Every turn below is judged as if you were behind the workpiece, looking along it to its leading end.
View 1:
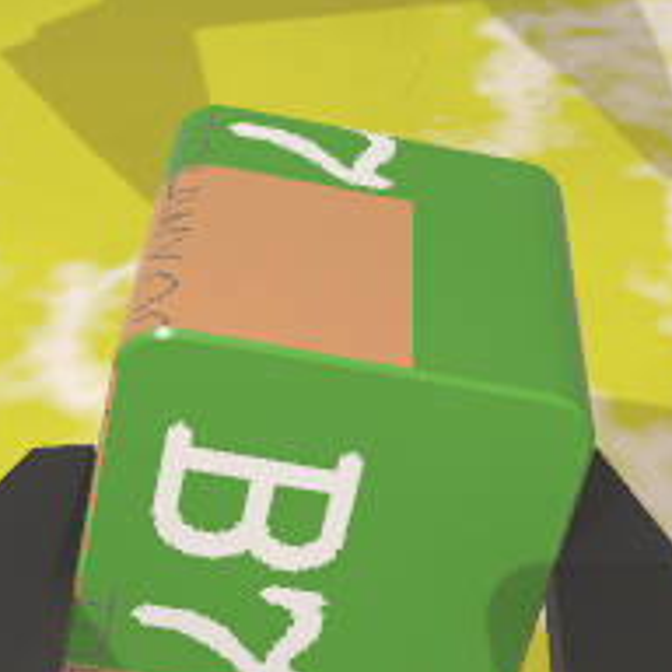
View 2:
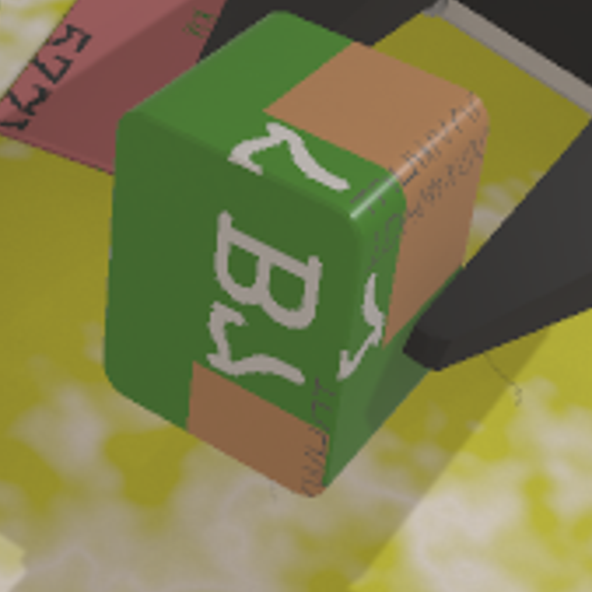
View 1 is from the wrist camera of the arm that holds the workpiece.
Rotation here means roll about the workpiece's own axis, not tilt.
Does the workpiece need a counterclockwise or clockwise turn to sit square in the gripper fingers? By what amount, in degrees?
Counterclockwise, 12°
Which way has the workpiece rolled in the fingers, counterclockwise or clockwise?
Clockwise
